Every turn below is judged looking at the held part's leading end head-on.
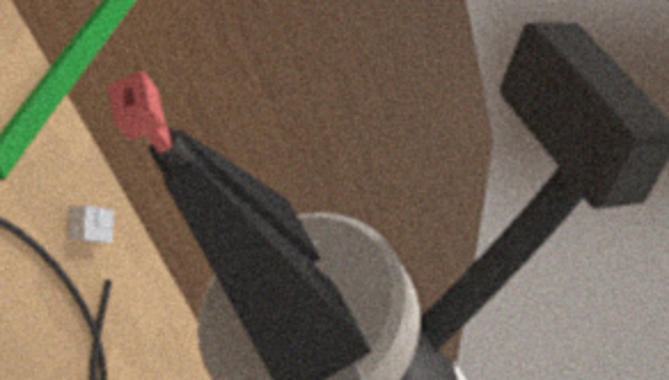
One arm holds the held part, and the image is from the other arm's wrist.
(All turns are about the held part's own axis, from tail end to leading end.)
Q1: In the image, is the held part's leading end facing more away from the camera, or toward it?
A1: Toward
